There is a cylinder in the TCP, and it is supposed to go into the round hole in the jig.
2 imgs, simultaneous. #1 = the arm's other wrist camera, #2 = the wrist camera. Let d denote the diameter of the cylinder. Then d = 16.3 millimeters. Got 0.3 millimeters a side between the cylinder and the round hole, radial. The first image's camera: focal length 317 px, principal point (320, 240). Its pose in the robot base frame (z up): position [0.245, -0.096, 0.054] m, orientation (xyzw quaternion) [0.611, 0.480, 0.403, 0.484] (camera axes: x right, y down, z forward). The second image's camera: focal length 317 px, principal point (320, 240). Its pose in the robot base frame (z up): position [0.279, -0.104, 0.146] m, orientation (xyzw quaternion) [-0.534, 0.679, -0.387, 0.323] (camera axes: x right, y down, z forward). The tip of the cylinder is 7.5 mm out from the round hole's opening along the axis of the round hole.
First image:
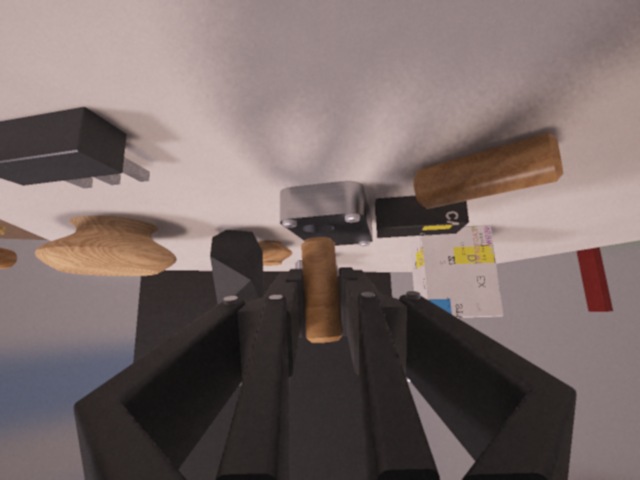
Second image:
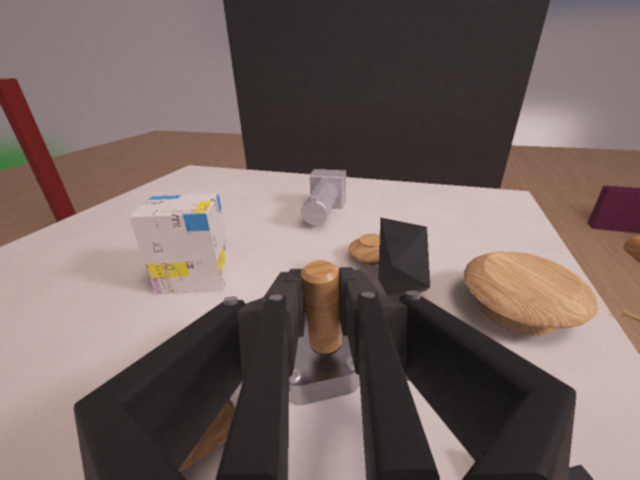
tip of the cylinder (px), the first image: (317, 240)
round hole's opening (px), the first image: (317, 228)
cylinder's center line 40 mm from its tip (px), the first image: (323, 326)
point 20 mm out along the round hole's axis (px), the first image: (318, 267)
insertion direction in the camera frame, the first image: [-0.03, -0.98, 0.21]
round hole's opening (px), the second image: (325, 342)
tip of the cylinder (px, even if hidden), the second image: (325, 342)
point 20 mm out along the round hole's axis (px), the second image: (324, 314)
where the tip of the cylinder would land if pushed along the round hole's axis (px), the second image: (325, 353)
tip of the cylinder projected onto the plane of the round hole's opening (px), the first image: (317, 225)

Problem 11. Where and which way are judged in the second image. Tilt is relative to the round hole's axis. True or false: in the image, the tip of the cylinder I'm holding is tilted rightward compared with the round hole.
True

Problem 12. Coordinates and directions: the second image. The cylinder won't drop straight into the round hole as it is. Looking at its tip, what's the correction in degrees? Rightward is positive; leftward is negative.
-3°

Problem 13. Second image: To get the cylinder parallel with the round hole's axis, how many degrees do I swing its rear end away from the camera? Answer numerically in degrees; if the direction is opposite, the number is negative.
1

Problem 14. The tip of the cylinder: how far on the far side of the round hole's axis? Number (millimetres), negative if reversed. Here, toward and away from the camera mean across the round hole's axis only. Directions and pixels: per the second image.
-7.0

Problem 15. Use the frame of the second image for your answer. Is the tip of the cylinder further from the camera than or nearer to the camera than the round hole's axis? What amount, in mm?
nearer, 7.0 mm

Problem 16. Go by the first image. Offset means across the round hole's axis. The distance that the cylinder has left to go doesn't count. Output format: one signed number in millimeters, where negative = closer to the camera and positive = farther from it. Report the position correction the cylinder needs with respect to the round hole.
7.0

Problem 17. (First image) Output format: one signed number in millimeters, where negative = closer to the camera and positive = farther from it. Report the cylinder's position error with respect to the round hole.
-7.0
